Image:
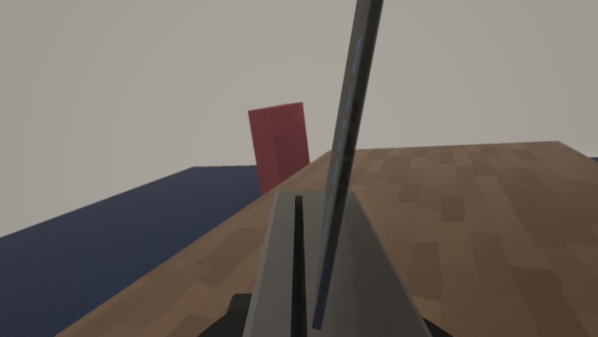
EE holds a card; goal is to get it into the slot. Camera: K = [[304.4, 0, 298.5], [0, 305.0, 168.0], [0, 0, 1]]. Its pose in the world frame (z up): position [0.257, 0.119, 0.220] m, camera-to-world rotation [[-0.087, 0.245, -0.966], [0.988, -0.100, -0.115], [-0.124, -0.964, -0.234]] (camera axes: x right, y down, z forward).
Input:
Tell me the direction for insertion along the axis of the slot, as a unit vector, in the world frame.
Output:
[-0.01, -0.13, -0.99]

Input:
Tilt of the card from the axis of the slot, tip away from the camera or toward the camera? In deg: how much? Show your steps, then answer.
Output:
If it were straight, the card would be seen about 66° from end-on
It's seen about 67° from end-on
Its tail end leans 67 - 66 = 1° away from the camera, so its tip points toward the camera
Answer: 1° toward

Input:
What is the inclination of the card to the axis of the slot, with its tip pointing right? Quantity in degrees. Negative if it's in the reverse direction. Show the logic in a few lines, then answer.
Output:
Tip at [324, 220]
30 mm back along its center line: [355, 44]
If it were straight, that would be at [329, 42]
The difference has a component of 26.8 px right
At about 6.4 px/mm, that's 26.8 / 6.4 = 4.2 mm
Its tail end leans asin(4.2 / 30) = 8° that way, so its tip points left
Answer: -8

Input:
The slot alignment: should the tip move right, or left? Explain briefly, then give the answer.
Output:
Tip at [324, 220], slot at [298, 244]
Gap along the axis ≈ 6.0 mm
Pushed straight in, it lands at [324, 249]
Its miss has a component of 25.3 px right
Scale that way ≈ 5.27 px/mm
Offset = 25.3 / 5.27 = 4.8 mm
Answer: Left

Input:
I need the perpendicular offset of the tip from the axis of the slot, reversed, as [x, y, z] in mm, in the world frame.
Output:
[-1.6, -4.8, 0.6]

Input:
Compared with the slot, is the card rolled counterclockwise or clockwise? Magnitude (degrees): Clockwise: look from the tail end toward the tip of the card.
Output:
7° clockwise

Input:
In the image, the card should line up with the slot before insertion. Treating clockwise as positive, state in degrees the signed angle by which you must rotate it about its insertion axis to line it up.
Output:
-7°

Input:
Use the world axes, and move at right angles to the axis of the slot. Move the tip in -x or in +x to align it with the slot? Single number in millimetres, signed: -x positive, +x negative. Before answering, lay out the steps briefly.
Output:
Move right ≈ -4.8 mm, along [-0.04, 0.99, -0.13]
Move away from the camera ≈ 1.8 mm, along [-1.00, -0.04, 0.01]
x: -4.8 × -0.04 + 1.8 × -1.0 = -1.6 mm
Answer: 1.6

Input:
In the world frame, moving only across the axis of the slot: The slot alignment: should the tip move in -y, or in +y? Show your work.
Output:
Move right ≈ -4.8 mm, along [-0.04, 0.99, -0.13]
Move away from the camera ≈ 1.8 mm, along [-1.00, -0.04, 0.01]
y: -4.8 × 0.99 + 1.8 × -0.04 = -4.8 mm
Answer: -y

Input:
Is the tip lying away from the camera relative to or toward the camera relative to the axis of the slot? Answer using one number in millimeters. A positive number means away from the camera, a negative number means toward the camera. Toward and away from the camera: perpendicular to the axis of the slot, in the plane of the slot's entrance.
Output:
-1.8

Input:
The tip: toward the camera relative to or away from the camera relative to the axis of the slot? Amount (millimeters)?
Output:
1.8 mm toward

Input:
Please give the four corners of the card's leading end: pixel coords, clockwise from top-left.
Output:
[326, 181], [329, 181], [321, 321], [312, 319]

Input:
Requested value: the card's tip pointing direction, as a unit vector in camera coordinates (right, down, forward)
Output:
[-0.14, 0.96, 0.25]
